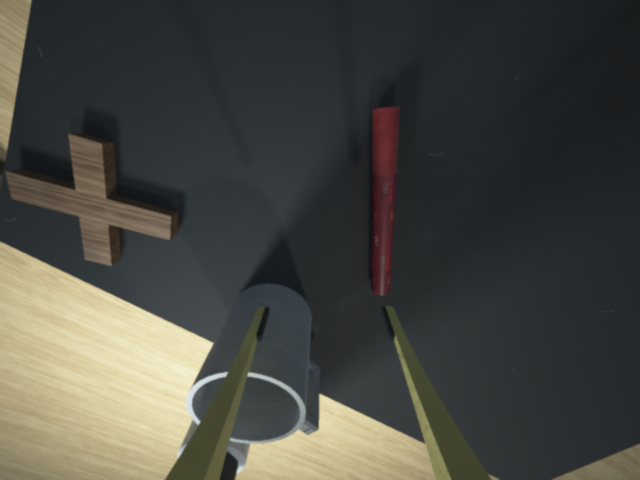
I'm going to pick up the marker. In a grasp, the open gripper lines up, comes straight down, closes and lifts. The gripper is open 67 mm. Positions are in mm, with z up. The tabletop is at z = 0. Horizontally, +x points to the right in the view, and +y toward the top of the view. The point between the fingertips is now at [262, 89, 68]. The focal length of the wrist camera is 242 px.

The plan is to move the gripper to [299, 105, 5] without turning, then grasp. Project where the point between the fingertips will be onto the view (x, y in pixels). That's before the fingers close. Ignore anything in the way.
[371, 240]

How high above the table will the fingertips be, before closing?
5 mm

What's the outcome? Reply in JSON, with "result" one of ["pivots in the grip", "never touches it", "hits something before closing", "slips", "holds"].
{"result": "holds"}

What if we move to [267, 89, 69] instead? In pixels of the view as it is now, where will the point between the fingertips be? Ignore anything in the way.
[335, 310]

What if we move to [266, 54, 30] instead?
[329, 311]

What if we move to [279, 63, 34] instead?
[346, 306]

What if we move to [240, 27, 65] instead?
[294, 373]
